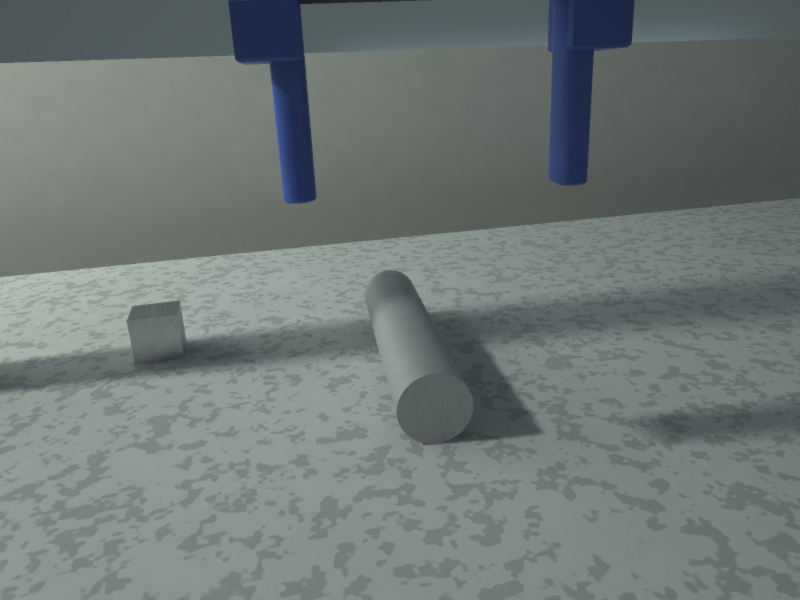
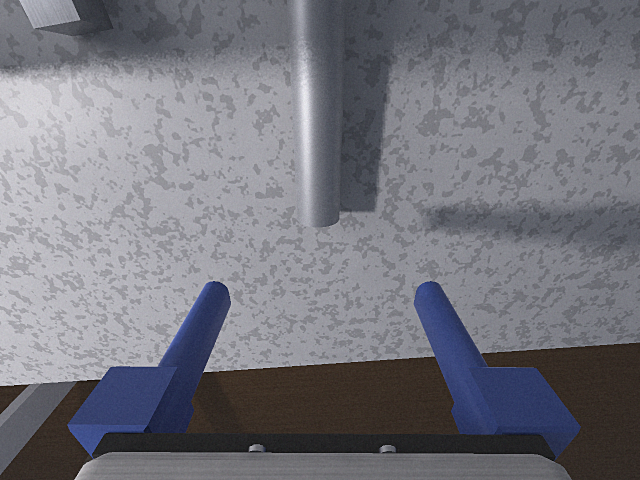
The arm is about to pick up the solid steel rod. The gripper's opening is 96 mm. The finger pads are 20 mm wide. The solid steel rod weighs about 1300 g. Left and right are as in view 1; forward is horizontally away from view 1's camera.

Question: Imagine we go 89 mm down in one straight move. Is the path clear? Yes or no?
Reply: Yes
